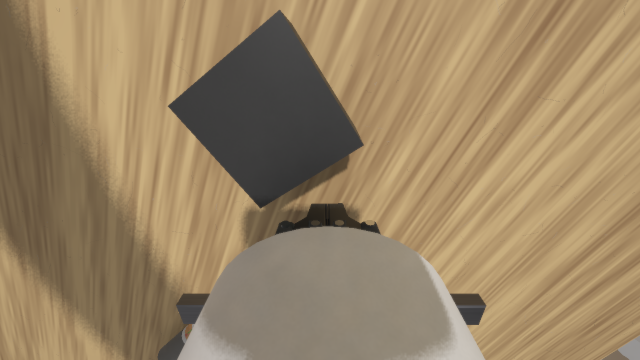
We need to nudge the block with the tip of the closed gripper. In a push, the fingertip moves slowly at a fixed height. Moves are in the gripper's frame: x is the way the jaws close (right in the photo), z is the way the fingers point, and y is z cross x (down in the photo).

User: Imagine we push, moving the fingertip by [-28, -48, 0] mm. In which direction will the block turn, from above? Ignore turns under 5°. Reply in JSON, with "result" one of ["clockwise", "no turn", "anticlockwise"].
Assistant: {"result": "clockwise"}

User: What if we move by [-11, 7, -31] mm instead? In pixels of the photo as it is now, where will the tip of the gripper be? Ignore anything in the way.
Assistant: [306, 263]
